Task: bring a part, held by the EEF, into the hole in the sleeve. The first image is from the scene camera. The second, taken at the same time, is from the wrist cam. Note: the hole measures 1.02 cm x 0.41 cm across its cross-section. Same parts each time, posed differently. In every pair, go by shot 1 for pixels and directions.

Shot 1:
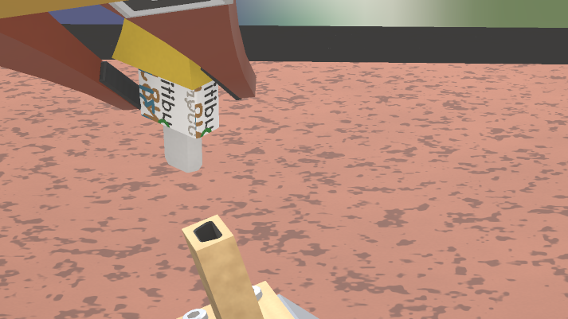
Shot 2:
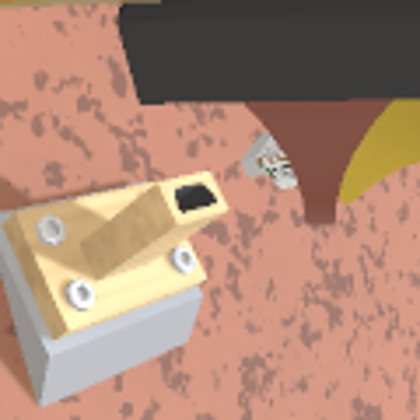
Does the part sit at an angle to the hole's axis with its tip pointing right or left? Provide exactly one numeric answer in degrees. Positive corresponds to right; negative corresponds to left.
-15
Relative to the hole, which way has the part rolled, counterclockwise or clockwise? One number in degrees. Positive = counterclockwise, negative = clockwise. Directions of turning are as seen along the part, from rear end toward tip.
32
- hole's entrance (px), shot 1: (206, 232)
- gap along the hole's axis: 15.4 mm

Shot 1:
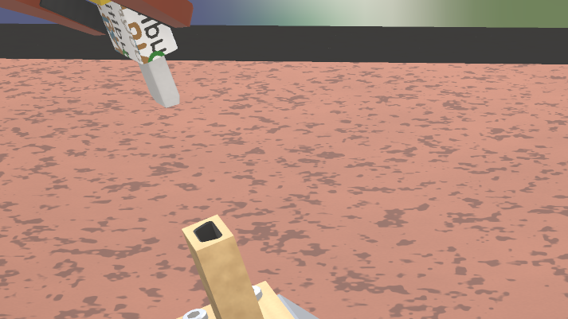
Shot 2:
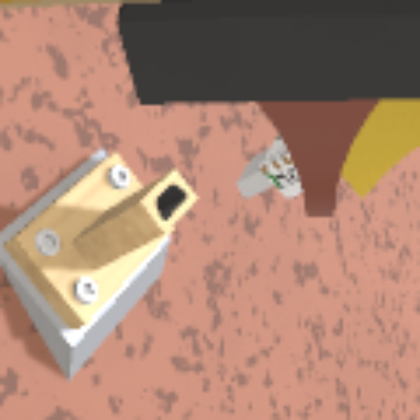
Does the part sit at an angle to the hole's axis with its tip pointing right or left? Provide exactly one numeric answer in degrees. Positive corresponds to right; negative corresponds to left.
1
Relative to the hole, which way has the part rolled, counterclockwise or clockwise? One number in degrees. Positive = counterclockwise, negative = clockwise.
9
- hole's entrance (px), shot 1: (206, 232)
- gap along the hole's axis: 33.8 mm

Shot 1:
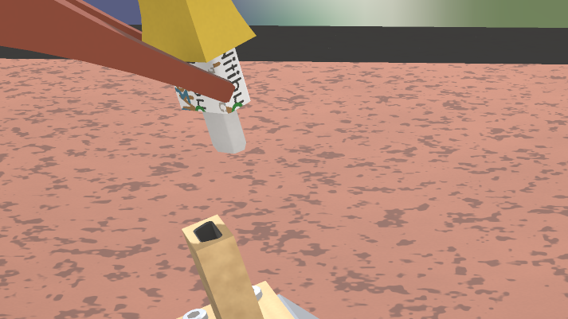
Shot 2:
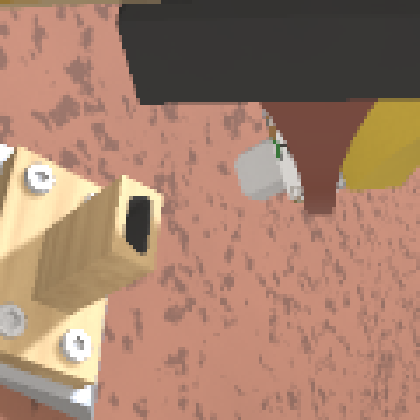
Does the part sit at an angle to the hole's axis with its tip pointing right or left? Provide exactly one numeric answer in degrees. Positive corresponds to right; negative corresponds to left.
-2
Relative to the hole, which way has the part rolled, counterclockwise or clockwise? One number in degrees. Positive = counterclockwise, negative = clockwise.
28
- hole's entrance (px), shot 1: (206, 232)
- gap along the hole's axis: 12.1 mm
